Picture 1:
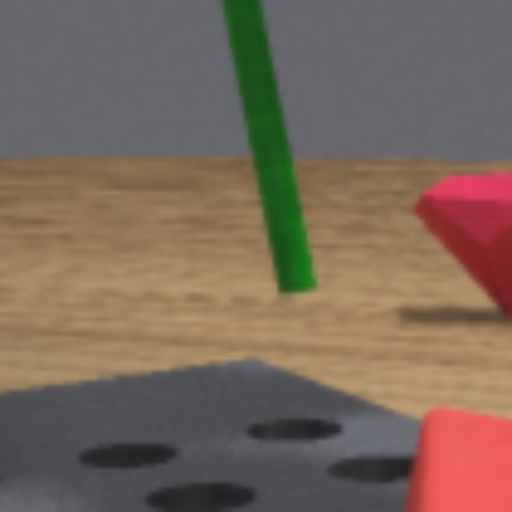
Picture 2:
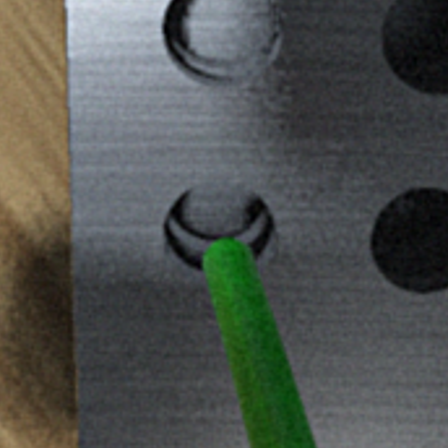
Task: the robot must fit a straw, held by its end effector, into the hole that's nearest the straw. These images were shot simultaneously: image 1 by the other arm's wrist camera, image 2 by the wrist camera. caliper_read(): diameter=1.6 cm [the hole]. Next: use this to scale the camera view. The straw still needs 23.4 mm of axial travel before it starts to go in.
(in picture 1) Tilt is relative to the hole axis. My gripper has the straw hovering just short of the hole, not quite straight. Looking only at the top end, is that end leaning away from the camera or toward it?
Away from the camera.
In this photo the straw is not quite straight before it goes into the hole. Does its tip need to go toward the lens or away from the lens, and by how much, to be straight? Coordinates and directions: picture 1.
Away from the lens, 5°
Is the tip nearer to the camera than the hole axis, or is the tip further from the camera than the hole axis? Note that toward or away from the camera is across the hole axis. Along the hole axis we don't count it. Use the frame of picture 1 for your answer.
Nearer
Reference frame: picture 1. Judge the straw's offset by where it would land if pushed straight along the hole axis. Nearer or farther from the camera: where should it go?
farther
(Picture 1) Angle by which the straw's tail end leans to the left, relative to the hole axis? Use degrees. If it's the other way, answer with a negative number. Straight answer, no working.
9
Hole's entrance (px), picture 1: [294, 430]
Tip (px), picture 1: [298, 291]
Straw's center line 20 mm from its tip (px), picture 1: [274, 167]
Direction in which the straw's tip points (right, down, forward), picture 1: [0.19, 0.96, 0.18]
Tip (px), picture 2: [228, 261]
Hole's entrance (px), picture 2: [219, 235]
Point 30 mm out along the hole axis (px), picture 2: [227, 308]
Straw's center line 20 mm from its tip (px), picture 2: [252, 343]
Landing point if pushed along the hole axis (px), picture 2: [222, 209]
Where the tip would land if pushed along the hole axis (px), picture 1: [303, 435]
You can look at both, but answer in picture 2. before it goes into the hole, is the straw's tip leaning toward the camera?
yes
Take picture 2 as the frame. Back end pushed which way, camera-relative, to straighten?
Toward the camera.
